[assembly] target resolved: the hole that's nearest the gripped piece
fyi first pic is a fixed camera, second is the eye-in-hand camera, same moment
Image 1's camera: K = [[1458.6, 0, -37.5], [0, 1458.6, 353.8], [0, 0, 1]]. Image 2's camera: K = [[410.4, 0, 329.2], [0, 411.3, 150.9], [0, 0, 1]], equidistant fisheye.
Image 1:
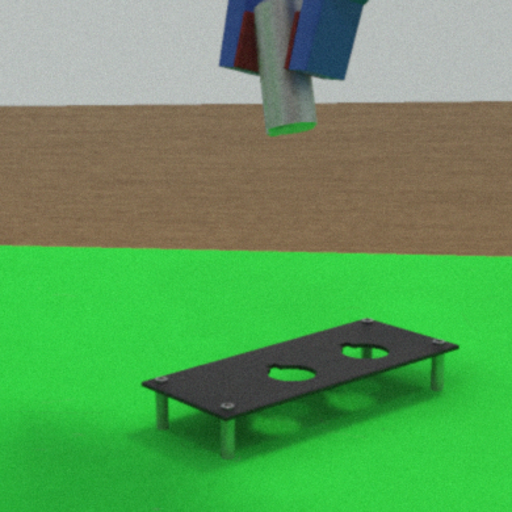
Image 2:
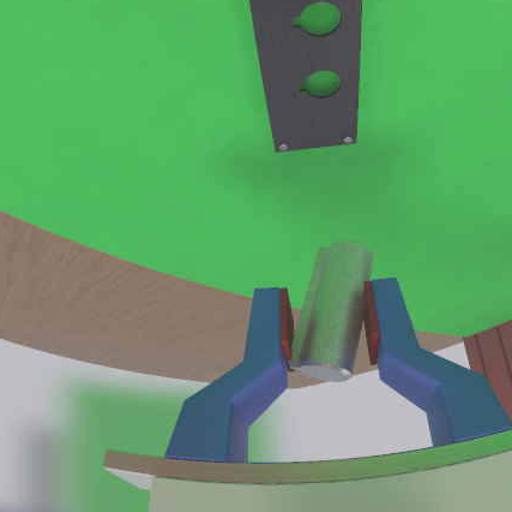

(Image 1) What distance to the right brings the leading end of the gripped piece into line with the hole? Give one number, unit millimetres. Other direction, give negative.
1
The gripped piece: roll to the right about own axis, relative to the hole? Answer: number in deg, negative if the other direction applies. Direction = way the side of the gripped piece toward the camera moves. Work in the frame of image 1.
0.0
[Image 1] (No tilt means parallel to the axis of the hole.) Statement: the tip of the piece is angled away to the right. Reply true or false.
true
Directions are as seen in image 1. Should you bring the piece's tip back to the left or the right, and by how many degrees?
The left, 6.9°
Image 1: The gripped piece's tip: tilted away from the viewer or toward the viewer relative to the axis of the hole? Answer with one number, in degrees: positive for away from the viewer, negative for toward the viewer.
-19.6
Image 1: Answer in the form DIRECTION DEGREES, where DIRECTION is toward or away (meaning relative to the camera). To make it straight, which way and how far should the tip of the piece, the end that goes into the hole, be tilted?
away 19.6
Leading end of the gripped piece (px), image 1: (292, 130)
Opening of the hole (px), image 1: (291, 372)
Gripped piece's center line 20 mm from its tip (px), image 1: (286, 75)
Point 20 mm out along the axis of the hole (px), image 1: (292, 322)
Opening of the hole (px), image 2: (323, 84)
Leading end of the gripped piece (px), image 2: (350, 253)
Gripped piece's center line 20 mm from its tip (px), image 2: (340, 301)
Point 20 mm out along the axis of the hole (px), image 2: (328, 112)
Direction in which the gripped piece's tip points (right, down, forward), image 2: [0.20, -0.66, 0.72]
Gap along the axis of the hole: 92 mm
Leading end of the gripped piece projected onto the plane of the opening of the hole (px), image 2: (321, 84)
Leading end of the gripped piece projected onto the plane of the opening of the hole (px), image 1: (290, 371)
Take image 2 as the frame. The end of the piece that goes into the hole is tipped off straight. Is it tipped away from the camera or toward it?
away
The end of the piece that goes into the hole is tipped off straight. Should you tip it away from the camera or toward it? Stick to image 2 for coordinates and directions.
toward
